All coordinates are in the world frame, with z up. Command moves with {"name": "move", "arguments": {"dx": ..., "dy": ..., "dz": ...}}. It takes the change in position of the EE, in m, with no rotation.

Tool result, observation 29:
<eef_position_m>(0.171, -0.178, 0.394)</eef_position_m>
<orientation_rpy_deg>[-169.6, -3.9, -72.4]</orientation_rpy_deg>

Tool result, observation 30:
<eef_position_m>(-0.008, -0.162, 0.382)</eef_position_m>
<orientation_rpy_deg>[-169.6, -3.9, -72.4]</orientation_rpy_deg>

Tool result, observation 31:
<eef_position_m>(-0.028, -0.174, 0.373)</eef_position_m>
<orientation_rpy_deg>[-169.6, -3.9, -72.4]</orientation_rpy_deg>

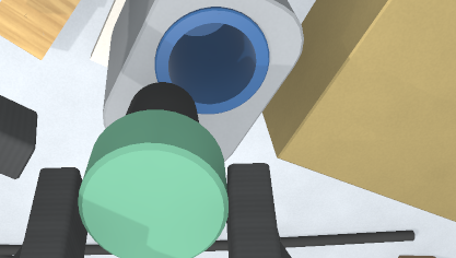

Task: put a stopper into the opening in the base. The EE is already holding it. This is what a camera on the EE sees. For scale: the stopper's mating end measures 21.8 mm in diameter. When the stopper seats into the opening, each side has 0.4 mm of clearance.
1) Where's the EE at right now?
(-0.028, -0.174, 0.373)
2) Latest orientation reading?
[-169.6, -3.9, -72.4]
